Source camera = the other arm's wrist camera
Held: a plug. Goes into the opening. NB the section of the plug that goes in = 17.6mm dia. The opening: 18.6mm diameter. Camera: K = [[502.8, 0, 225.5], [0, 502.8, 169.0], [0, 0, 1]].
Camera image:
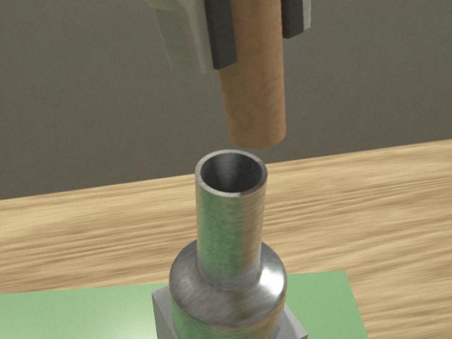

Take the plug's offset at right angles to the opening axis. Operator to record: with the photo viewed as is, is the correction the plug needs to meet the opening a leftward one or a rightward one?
Leftward
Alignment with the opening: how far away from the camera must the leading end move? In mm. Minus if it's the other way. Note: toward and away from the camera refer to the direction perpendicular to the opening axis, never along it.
-3.9
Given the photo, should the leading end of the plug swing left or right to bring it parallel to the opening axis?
left
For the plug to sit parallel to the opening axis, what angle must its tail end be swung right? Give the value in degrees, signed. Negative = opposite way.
9
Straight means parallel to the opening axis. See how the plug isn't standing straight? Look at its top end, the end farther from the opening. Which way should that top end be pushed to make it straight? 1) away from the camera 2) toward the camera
2
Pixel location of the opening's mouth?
(231, 171)
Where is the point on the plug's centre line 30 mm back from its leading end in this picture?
(246, 32)
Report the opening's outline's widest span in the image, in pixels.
62 px
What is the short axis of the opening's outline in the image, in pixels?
40 px
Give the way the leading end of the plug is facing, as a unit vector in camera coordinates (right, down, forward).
[0.13, 0.85, 0.51]
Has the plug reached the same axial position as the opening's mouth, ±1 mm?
no
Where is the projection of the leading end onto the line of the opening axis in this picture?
(232, 141)
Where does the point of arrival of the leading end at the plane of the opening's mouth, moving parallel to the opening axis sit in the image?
(255, 164)
